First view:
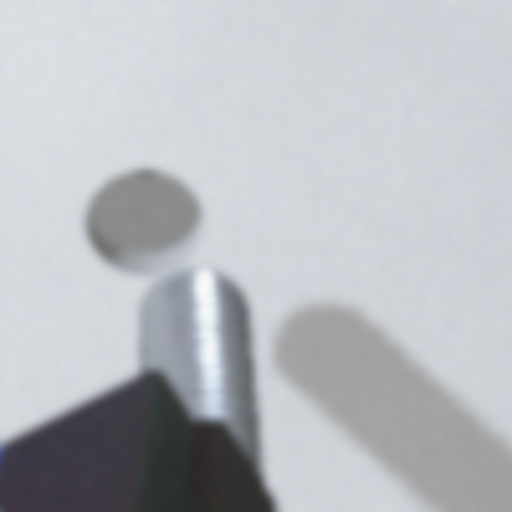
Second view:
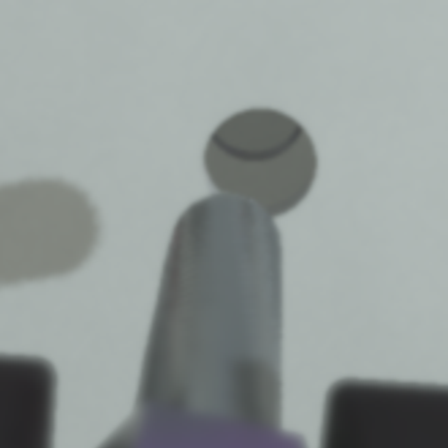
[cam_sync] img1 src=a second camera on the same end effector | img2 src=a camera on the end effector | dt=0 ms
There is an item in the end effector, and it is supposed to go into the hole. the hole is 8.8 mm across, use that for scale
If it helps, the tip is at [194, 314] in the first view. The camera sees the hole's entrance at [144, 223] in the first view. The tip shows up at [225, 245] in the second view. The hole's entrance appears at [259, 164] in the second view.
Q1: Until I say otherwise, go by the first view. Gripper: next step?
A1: Move the item 4 mm to the left and 1 mm toward the viewer. Then push it straight in.
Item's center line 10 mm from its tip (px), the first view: [197, 396]
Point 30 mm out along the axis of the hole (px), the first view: [136, 451]
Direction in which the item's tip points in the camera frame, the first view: [-0.01, -0.39, 0.92]
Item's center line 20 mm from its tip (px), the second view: [214, 350]
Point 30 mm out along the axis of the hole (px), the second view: [271, 299]
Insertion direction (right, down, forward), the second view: [0.02, -0.35, 0.94]
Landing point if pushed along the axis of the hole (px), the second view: [224, 196]
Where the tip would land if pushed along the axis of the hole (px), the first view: [193, 232]
